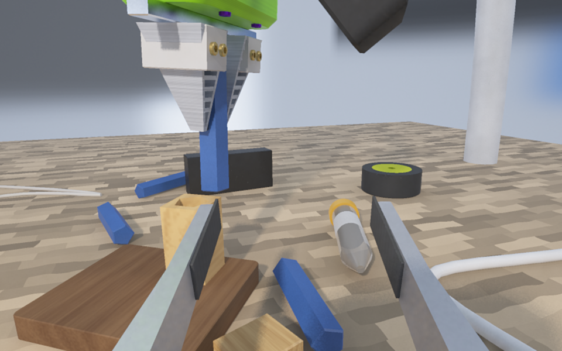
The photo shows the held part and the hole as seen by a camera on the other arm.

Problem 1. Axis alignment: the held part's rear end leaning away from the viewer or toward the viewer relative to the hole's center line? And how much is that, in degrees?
away, 2°
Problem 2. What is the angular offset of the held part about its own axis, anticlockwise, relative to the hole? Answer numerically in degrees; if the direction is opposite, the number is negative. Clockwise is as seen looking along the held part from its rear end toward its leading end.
2
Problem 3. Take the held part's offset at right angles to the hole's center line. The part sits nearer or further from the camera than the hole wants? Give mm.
Further, 10.4 mm.
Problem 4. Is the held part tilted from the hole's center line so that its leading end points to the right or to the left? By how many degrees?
left, 1°
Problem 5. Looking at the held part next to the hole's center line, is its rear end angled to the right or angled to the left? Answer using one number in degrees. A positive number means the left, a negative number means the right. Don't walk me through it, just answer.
-1
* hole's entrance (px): [191, 201]
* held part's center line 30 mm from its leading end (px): [212, 129]
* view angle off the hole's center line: 72°
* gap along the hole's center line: 2.2 mm
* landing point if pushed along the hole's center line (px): [214, 193]
